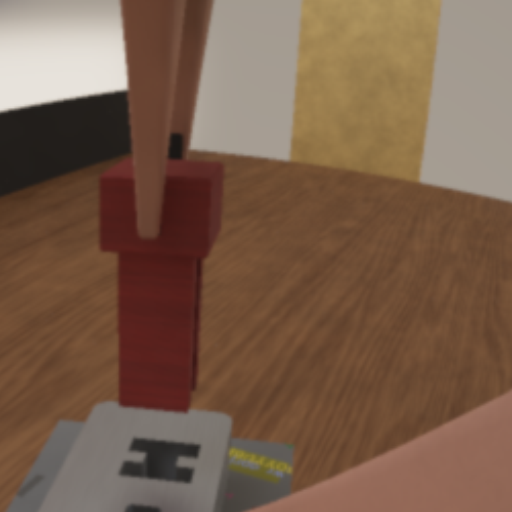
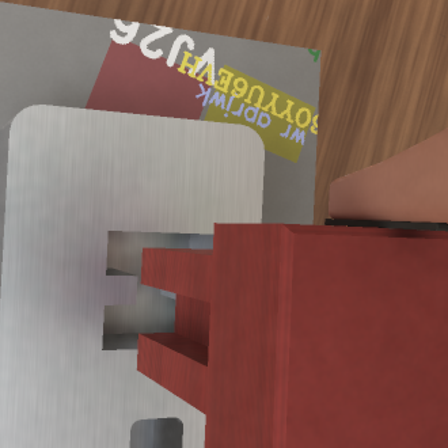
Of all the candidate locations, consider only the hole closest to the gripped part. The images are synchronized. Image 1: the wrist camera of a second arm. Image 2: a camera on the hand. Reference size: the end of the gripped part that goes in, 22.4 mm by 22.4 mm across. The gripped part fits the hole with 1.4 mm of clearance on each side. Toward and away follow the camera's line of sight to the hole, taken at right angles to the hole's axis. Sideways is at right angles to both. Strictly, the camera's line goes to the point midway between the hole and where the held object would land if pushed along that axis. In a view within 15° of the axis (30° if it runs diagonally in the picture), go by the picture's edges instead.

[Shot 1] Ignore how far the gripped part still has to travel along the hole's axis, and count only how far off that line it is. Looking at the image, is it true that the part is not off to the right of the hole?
Yes
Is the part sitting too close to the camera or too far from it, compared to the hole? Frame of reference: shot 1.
Too close
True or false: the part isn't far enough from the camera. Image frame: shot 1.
True
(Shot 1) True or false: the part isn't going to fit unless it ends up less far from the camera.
False
